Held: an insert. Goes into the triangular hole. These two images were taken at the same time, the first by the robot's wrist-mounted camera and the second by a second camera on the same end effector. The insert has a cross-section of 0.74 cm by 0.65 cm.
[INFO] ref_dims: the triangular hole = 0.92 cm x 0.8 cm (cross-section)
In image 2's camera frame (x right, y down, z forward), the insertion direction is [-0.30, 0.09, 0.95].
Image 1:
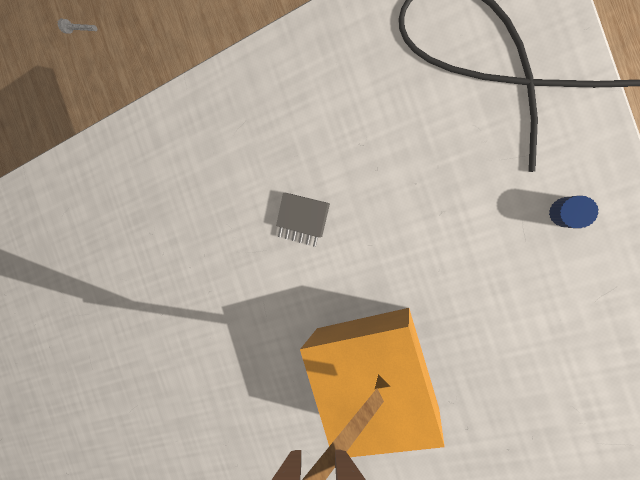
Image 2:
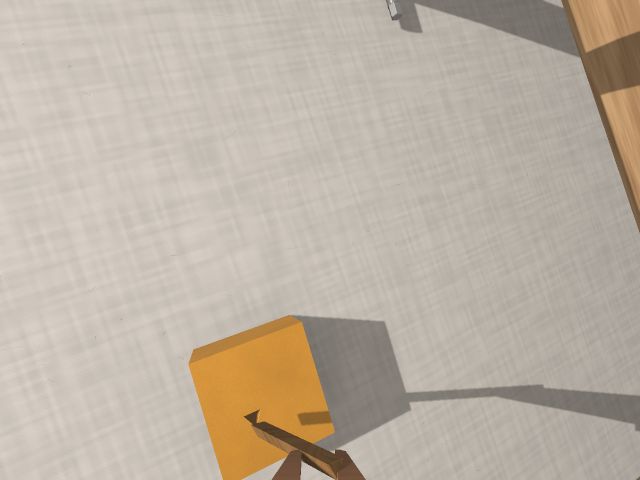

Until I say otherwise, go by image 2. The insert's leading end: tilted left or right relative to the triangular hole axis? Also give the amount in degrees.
left, 21 degrees
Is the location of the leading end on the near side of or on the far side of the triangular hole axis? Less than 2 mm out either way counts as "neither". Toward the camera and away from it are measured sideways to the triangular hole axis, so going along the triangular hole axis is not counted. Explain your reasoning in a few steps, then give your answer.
Image 2: leading end at (257, 427), triangular hole at (253, 417)
Image 1: leading end at (377, 395), triangular hole at (381, 383)
Let g be the gap along the axis, d the offset away from image 2's camera, and s the offset to the right in image 2
s ≈ 0.7 mm
In image 2 it looks 5.0 mm out along the axis: 0.38 g + 0.92 d = 5.0
In image 1 it looks 6.0 mm out along the axis: 0.47 g - 0.81 d + 0.35 s = 6.0
Solving: g = 12.6 mm, d = 0.2 mm
Answer: neither
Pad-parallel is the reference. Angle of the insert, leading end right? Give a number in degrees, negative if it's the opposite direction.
-36
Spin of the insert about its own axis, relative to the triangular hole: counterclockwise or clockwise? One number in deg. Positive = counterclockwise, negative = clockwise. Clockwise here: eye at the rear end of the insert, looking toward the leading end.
-17
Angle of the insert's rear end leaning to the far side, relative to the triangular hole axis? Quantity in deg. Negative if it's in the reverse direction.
-2
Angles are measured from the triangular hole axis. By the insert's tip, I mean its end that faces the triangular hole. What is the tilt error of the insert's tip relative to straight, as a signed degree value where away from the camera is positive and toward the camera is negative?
+2°
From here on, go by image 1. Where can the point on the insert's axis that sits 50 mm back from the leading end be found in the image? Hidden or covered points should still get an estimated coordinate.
(321, 465)
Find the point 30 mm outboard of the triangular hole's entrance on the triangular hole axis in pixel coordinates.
(375, 415)
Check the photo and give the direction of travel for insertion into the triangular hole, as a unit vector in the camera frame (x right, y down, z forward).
[0.25, -0.09, 0.96]
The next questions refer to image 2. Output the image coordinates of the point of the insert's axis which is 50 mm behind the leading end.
(314, 456)
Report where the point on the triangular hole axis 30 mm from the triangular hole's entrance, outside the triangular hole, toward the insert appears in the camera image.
(260, 443)
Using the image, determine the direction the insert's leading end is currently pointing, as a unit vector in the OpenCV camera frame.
[-0.61, 0.20, 0.77]
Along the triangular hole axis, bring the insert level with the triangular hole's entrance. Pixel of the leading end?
(254, 417)
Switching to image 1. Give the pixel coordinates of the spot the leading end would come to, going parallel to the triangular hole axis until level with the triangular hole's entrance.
(379, 383)
